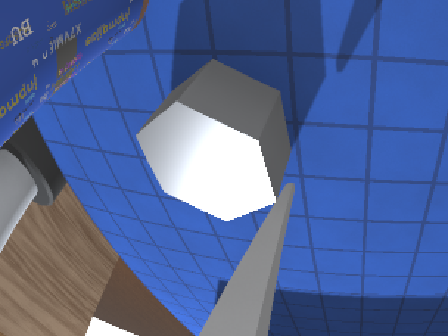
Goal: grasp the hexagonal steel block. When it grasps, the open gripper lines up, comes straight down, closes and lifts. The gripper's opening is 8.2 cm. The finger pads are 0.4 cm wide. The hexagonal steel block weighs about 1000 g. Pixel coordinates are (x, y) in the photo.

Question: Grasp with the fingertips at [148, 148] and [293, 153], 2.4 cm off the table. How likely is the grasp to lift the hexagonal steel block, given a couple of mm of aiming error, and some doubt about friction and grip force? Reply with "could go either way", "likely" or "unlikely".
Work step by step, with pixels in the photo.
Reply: Way in: clear.
The fingers overlap it by 1.2 cm from their tips.
Width at the pads: 6.3 cm
Once gripped, the pads press on it head-on.
Weight: about 1000 g
Center of mass: [217, 144], 0.2 cm horizontally from the middle of where it's gripped
The pads can hold that.
Answer: likely
